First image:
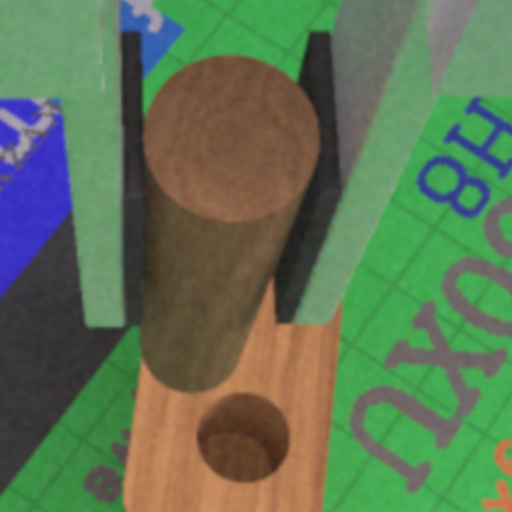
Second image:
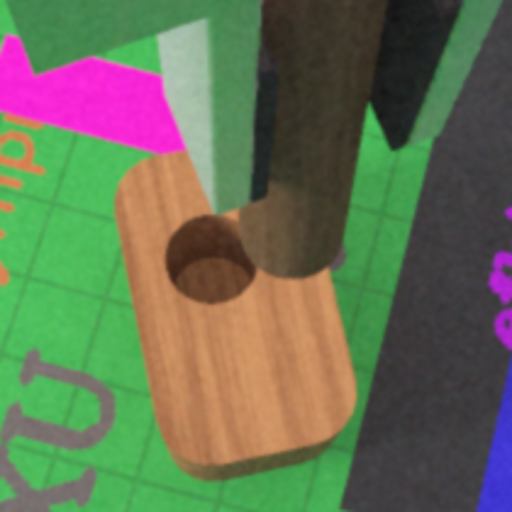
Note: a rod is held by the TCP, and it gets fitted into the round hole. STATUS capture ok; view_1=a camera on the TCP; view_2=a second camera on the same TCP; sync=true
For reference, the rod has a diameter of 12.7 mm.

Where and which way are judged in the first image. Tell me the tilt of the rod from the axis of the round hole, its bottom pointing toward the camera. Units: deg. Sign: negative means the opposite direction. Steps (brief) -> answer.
If it were straight, the rod would be seen about 21° from end-on
It's seen about 15° from end-on
Its top leans 21 - 15 = 6° toward the camera, so its bottom points away from the camera
Answer: -6
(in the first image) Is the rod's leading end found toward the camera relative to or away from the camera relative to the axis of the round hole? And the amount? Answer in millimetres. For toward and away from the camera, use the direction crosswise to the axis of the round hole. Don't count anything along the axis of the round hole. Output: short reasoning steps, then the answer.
The first image: bottom at (191, 342), round hole at (243, 437)
The second image: bottom at (292, 231), round hole at (211, 258)
Let g be the gap along the axis, d the offset away from the first image's camera, and s the offset to the right in the first image
s ≈ -9.7 mm
In the first image it looks 8.5 mm out along the axis: 0.28 g + 0.95 d + 0.11 s = 8.5
In the second image it looks 2.9 mm out along the axis: 0.29 g - 0.95 d - 0.04 s = 2.9
Solving: g = 21.2 mm, d = 3.8 mm
Answer: Away, 3.8 mm
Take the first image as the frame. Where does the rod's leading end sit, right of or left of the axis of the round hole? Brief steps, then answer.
Bottom at (191, 342), round hole at (243, 437)
Gap along the axis ≈ 20.9 mm
Pushed straight in, it lands at (183, 394)
Its miss has a component of 68.8 px left
Scale that way ≈ 7.09 px/mm
Offset = 68.8 / 7.09 = 9.7 mm
Answer: Left
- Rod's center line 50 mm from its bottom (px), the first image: (225, 171)
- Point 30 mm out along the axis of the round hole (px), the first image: (270, 366)
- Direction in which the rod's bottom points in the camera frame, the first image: [-0.03, 0.15, 0.99]
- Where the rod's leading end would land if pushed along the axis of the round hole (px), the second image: (283, 278)
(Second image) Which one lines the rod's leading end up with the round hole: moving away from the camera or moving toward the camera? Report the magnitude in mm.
Away, 2.3 mm
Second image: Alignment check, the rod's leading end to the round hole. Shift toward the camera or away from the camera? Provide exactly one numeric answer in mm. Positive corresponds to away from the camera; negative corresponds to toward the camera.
2.3
